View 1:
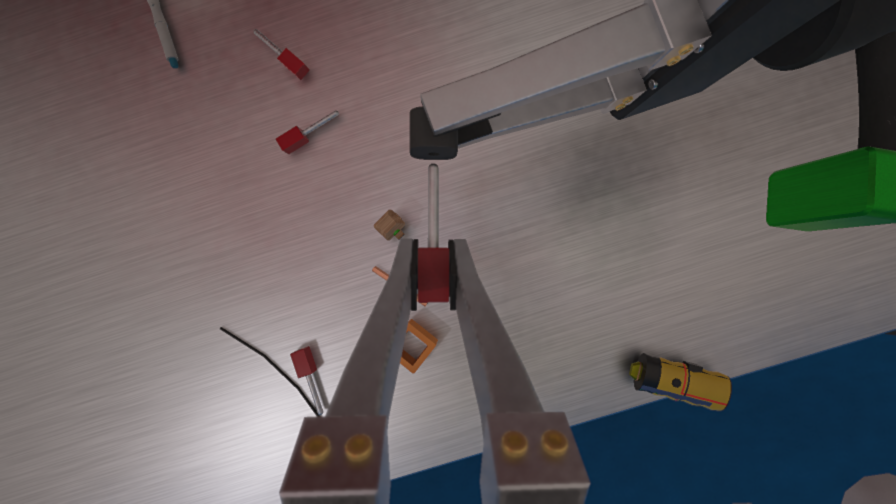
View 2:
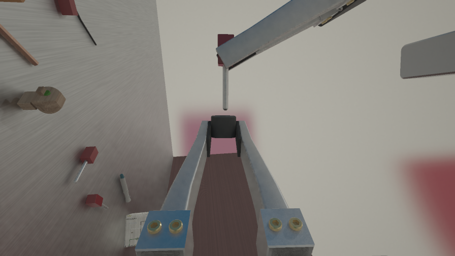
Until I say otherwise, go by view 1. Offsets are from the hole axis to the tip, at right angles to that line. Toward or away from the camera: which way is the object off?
Toward the camera
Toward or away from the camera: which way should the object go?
Away from the camera
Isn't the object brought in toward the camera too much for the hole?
Yes
